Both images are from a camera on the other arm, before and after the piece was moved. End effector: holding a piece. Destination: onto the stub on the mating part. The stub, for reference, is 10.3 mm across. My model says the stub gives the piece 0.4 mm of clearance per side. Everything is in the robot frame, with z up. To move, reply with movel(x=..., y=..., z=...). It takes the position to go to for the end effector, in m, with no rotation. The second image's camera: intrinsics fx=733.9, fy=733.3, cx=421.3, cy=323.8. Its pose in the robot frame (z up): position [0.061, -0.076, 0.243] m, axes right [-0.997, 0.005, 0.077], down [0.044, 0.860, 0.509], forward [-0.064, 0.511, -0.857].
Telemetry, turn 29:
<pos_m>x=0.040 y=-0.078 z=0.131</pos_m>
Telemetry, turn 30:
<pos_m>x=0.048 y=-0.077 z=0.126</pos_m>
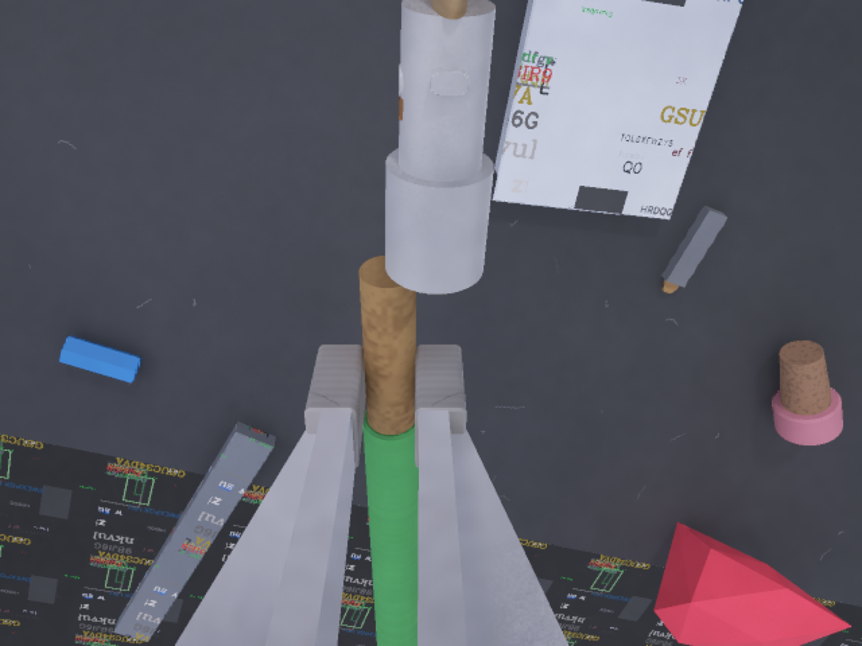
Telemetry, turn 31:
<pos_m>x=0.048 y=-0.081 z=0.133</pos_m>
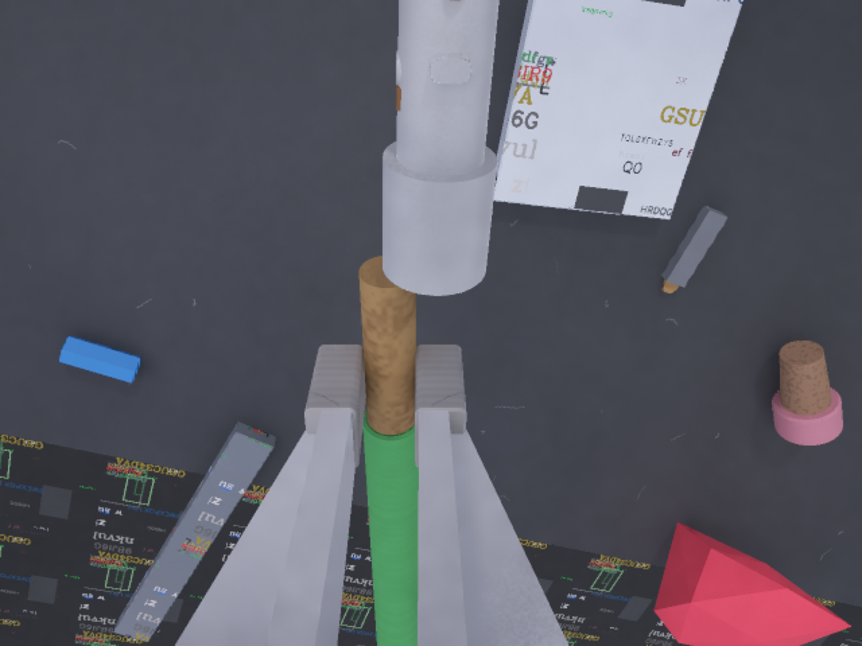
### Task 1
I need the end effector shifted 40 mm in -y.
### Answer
movel(x=0.048, y=-0.121, z=0.133)
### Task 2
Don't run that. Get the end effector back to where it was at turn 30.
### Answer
movel(x=0.048, y=-0.077, z=0.126)
